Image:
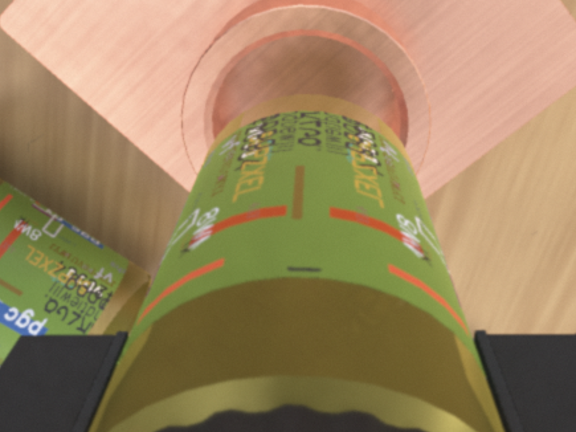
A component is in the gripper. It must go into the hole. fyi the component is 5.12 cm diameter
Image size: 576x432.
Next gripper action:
Move the component 1.1 mm to the left and 5.3 mm toward the viewer. Then push it straight in.

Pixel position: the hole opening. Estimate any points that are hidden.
(306, 130)

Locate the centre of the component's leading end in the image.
(307, 191)

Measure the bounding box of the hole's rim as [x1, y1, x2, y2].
[211, 37, 401, 212]

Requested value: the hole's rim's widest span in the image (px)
190 px

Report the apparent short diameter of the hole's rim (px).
174 px

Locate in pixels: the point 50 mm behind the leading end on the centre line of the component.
(302, 354)

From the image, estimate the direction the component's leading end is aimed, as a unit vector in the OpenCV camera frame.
[0.00, -0.38, 0.92]

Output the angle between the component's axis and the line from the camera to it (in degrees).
30°

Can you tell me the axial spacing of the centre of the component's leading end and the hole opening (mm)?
24.5 mm

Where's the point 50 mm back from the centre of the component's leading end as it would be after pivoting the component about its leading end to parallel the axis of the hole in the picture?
(302, 352)

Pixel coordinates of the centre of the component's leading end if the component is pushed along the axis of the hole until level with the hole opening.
(309, 147)

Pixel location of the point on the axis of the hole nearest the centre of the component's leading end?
(304, 171)
